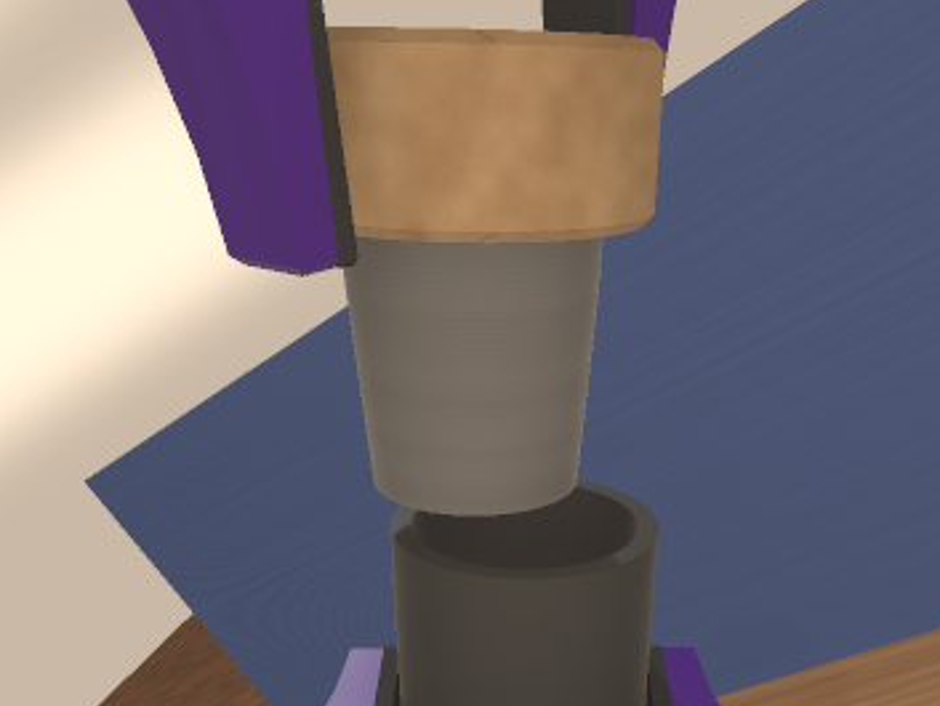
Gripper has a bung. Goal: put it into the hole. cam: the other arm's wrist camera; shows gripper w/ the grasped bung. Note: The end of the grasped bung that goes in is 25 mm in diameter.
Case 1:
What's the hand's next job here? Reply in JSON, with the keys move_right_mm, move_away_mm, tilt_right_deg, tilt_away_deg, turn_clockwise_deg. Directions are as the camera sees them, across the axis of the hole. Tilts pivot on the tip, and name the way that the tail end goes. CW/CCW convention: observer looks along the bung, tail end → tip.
{"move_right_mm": 5.4, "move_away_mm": 0.3, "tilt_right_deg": 0, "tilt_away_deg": 0, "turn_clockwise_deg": 0}
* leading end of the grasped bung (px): [476, 477]
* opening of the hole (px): [525, 521]
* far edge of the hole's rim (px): [522, 481]
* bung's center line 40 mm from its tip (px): [469, 54]
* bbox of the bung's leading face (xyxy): [374, 445, 575, 515]
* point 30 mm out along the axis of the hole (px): [527, 234]
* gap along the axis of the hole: 5.2 mm
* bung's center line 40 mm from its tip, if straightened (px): [469, 54]
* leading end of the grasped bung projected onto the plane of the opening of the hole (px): [476, 522]
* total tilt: 0 deg
